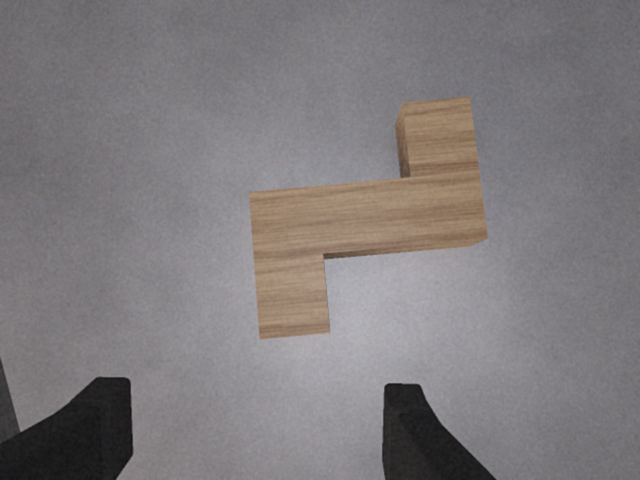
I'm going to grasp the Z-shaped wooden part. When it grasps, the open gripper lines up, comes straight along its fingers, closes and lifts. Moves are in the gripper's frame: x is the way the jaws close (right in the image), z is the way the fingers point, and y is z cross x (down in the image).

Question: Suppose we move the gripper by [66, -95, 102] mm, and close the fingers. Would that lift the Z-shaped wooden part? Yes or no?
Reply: Yes

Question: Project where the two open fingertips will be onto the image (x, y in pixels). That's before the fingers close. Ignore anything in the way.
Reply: [366, 101] and [523, 102]

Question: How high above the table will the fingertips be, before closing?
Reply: 22 mm

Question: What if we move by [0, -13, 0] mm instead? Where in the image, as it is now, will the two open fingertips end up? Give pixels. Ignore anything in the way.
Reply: [131, 371] and [384, 377]

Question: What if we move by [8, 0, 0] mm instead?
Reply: [162, 418] and [413, 424]
